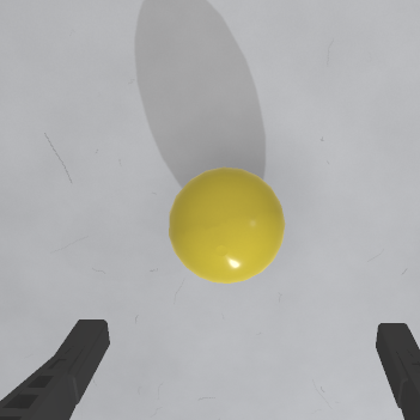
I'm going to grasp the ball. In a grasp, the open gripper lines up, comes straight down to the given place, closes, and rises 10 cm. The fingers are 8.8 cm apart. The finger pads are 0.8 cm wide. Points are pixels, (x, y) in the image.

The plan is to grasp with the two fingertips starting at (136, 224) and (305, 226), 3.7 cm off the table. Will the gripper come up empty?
No
